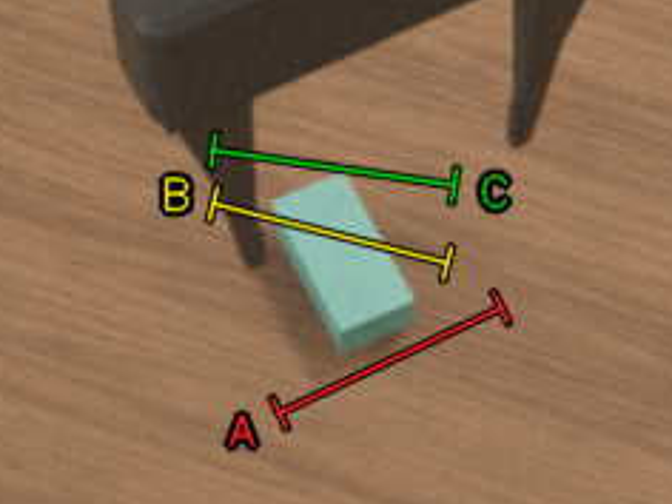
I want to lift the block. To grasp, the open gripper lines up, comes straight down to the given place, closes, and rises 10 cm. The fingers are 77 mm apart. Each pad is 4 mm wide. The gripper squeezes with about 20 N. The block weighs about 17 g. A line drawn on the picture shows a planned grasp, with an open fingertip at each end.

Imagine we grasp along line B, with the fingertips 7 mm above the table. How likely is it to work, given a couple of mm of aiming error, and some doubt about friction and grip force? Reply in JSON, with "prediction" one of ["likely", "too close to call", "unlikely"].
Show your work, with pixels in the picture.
Open fingertips: (213, 203) and (447, 263)
Way in: clear.
The fingers overlap it by 7 mm from their tips.
Width at the pads: 36 mm
Once gripped, the pads press on it about 10° from head-on.
Weight: about 17 g
Center of mass: (342, 262), 12 mm horizontally from the middle of where it's gripped
The pads can hold that.
Answer: {"prediction": "likely"}
